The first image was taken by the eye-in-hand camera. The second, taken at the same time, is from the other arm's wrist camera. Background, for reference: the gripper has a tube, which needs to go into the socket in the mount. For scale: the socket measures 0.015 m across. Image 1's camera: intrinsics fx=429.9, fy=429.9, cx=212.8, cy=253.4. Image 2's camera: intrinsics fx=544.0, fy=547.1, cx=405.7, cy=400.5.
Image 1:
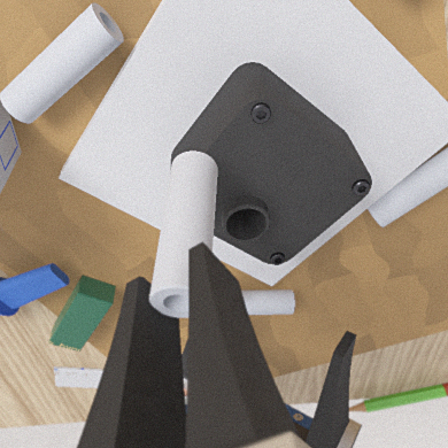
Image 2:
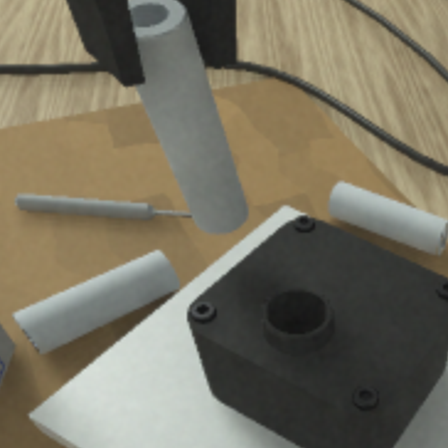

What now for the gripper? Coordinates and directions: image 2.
Tilt the tube's tail end 7° right and 7° away from the camera, pivoting on its tip. Shift the tube 14.9 mm right and 30.7 mm towards the camera. Then push it straight in.
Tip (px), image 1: (194, 169)
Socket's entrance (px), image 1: (246, 224)
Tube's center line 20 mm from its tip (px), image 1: (189, 217)
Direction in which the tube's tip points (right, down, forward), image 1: [0.05, -0.78, 0.62]
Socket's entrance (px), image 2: (297, 311)
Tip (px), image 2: (221, 213)
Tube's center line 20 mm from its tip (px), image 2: (196, 147)
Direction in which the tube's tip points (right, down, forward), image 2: [-0.02, 0.45, 0.89]
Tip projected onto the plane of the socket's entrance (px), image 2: (226, 236)
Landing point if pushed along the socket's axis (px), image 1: (194, 157)
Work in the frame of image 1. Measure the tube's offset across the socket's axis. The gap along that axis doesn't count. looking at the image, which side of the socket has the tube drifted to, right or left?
left
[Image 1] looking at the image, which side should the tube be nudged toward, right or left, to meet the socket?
right
